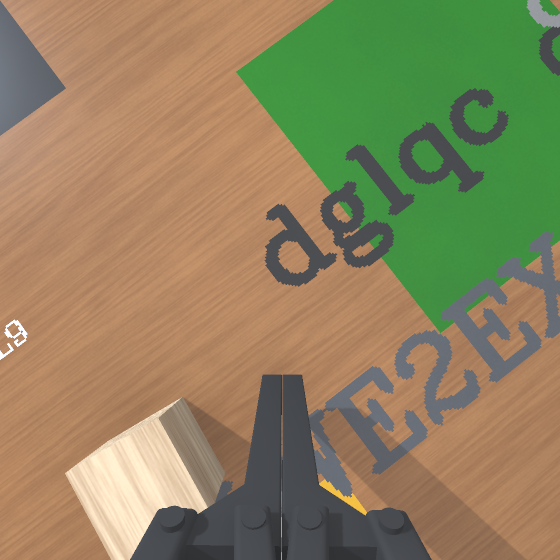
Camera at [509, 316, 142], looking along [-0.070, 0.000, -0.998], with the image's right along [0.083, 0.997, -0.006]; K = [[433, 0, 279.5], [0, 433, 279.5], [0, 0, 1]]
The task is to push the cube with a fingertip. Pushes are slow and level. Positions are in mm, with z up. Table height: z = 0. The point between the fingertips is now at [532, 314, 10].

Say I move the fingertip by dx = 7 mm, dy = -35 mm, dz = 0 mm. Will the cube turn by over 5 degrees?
Yes
